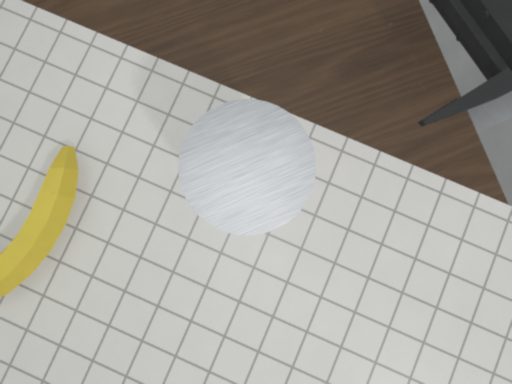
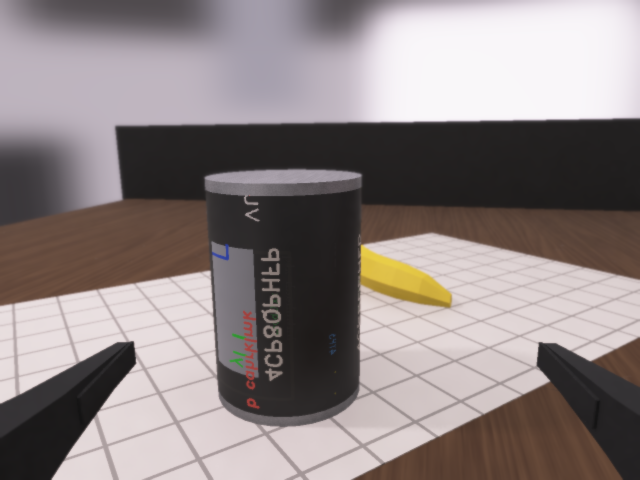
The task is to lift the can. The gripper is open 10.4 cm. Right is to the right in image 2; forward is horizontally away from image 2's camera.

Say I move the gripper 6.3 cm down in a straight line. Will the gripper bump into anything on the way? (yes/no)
yes
